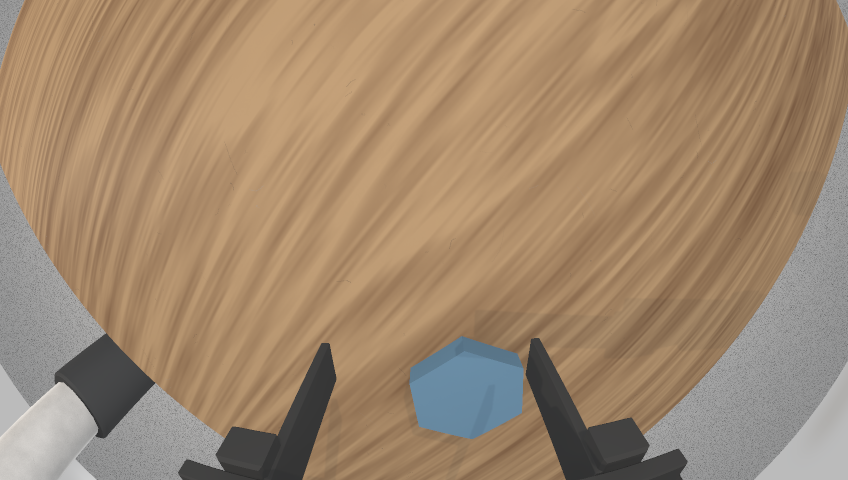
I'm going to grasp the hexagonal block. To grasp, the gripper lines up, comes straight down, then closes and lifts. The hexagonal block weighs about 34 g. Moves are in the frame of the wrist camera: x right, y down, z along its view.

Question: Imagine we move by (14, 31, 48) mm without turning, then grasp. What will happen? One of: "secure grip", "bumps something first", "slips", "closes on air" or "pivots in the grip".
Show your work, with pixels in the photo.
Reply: Open fingertips: (385, 383) and (522, 377)
Their height above the table: 3 mm
Way in: clear.
The fingers overlap it by 11 mm from their tips.
Width at the pads: 58 mm
Once gripped, the pads press on it about 5° from head-on.
Weight: about 34 g
Center of mass: (467, 392), 4 mm horizontally from the middle of where it's gripped
The pads can hold that.
Answer: secure grip

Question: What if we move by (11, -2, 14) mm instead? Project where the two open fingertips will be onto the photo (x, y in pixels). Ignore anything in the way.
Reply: (366, 346) and (542, 339)

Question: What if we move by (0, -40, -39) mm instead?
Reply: (288, 266) and (578, 259)

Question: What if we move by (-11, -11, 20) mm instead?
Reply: (320, 320) and (491, 318)

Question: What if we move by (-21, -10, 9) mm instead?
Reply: (289, 327) and (471, 328)

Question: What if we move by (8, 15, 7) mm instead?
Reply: (358, 390) and (537, 383)

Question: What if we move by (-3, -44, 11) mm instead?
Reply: (330, 246) and (517, 242)

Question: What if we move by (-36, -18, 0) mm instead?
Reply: (248, 311) and (435, 315)
